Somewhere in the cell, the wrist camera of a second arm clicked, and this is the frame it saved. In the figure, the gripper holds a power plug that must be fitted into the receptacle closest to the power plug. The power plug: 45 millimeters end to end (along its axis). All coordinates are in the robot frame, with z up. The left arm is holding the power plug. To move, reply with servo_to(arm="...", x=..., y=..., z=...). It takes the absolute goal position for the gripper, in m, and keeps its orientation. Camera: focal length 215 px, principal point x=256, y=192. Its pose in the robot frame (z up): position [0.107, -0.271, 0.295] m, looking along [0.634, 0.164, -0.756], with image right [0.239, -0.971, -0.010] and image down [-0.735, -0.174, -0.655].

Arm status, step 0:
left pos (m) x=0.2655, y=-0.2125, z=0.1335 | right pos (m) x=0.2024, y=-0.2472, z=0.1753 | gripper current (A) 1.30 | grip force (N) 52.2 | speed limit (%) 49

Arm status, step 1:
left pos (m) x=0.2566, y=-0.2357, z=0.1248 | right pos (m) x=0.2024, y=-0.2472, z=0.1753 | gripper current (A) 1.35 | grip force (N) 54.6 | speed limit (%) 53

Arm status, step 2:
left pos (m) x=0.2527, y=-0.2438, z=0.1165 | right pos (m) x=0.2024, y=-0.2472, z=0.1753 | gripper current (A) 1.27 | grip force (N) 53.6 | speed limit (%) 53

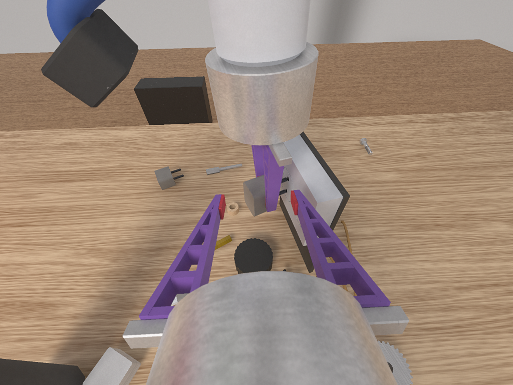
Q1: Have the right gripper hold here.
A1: servo_to(arm="right", x=0.2024, y=-0.2472, z=0.1753)
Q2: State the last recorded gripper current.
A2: 1.27 A
